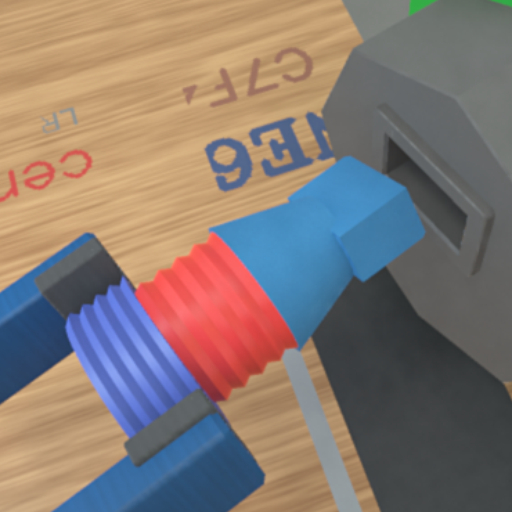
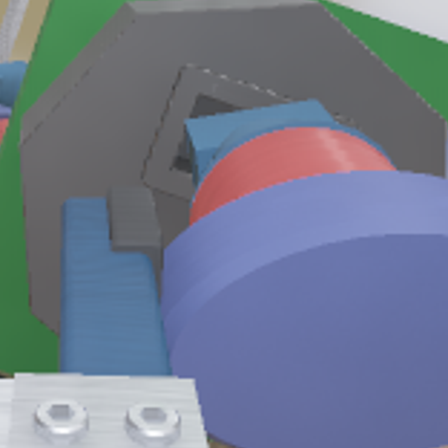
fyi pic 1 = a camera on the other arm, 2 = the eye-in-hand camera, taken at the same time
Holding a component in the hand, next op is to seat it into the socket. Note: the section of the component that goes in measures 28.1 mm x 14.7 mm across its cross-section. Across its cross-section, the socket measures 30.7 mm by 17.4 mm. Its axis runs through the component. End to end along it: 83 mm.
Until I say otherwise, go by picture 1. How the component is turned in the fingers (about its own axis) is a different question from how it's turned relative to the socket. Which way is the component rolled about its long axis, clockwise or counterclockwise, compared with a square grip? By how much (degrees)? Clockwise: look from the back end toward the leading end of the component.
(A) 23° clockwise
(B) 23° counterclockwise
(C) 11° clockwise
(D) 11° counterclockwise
D
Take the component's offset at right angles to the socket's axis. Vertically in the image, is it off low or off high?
High
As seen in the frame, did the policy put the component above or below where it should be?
Above
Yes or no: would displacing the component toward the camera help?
No
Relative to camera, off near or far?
Near
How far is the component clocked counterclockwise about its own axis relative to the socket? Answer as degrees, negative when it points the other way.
29
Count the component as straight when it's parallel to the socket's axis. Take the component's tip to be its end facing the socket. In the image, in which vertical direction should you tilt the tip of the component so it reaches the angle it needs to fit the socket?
Down
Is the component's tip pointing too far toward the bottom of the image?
No
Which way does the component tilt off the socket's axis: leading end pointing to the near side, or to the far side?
Near side
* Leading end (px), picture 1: [386, 192]
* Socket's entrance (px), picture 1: [421, 194]
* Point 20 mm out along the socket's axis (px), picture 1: [359, 234]
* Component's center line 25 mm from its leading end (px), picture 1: [307, 250]
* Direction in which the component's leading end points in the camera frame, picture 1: [0.80, -0.59, 0.13]
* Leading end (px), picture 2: [252, 140]
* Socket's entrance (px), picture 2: [250, 155]
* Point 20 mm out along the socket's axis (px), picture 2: [271, 178]
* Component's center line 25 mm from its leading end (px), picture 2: [277, 184]
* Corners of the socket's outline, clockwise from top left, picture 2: [200, 97], [328, 141], [299, 211], [173, 168]
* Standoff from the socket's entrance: 9 mm
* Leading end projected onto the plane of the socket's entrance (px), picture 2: [243, 131]
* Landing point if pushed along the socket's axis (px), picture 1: [414, 174]
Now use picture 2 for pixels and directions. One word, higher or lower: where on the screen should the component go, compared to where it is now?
lower
